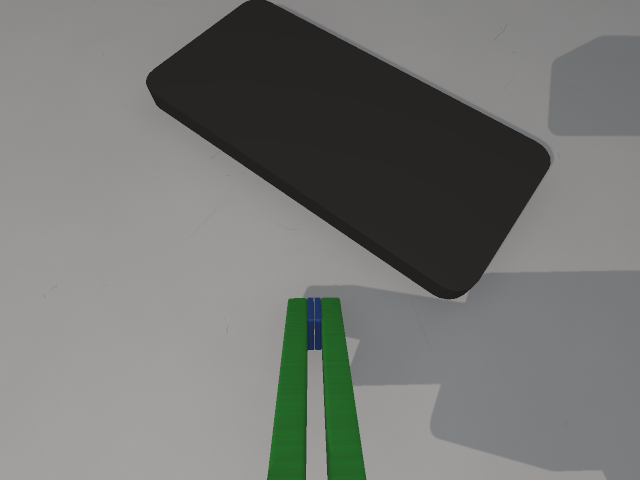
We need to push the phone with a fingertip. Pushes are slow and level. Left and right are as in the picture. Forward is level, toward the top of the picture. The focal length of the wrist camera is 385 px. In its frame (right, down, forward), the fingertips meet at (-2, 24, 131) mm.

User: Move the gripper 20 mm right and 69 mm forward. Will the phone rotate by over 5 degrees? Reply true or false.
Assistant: true
